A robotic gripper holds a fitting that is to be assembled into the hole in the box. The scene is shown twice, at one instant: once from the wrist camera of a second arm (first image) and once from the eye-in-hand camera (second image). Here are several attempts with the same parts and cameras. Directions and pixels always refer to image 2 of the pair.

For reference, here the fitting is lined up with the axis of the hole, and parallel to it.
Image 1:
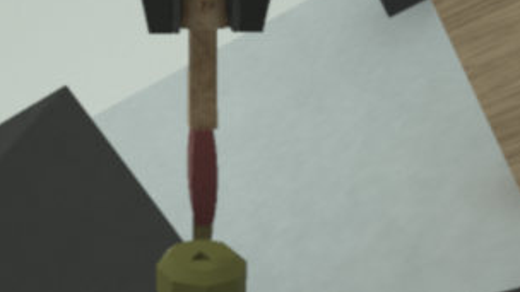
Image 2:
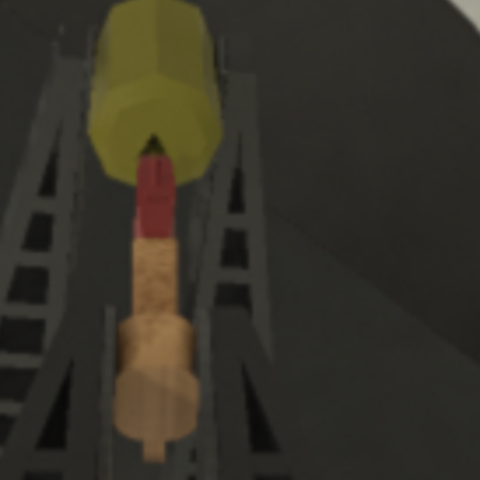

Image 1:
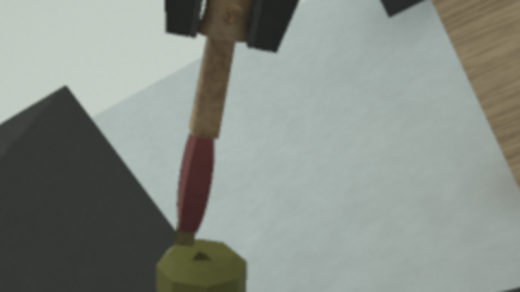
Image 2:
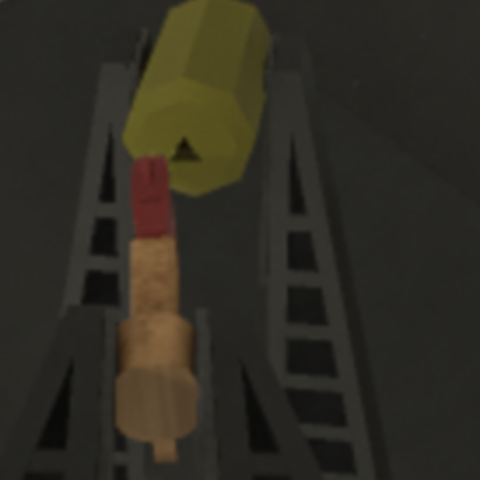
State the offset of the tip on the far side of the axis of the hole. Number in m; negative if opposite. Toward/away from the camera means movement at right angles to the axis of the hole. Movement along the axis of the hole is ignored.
0.0015
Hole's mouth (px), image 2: (185, 154)
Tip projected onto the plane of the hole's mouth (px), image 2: (158, 154)
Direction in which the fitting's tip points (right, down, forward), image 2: [0.01, -0.46, 0.89]

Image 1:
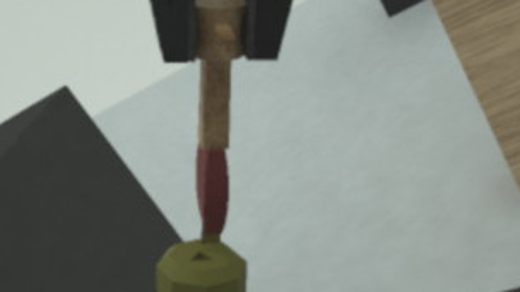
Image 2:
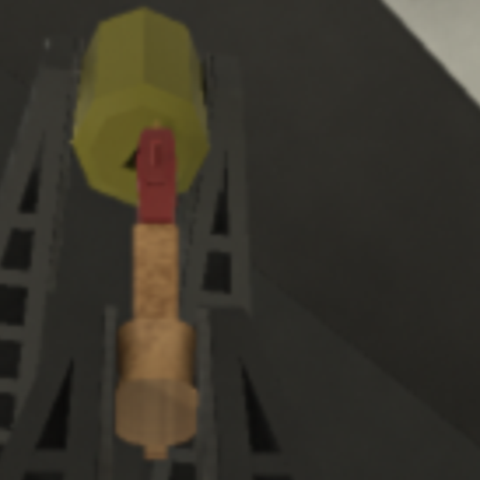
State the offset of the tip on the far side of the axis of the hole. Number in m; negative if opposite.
-0.0052
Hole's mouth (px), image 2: (139, 161)
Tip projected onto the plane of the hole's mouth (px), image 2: (157, 129)
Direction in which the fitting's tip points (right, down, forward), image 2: [0.02, -0.57, 0.82]

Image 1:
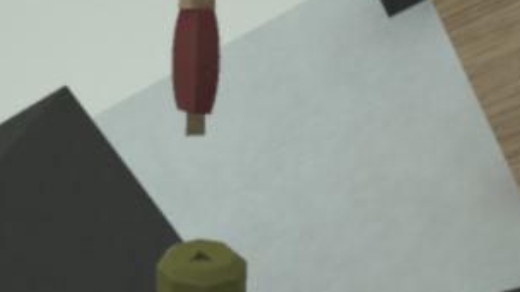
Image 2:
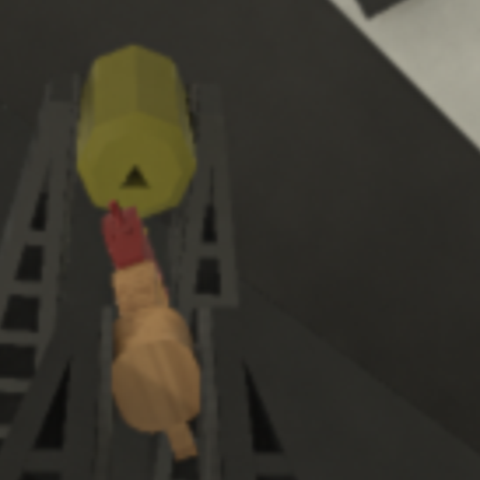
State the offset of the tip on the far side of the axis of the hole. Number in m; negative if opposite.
-0.0051
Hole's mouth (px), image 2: (135, 179)
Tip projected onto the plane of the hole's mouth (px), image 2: (127, 152)
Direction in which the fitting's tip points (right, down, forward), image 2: [-0.06, -0.25, 0.97]

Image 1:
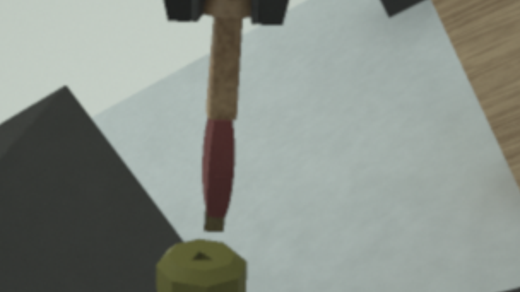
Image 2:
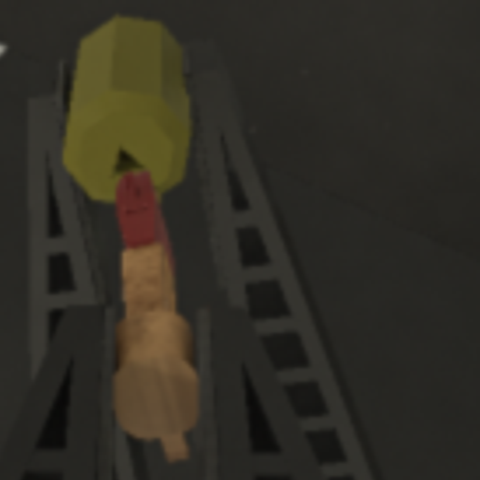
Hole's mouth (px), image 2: (126, 163)
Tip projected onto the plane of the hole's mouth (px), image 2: (142, 164)
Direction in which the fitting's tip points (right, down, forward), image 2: [-0.03, -0.39, 0.92]
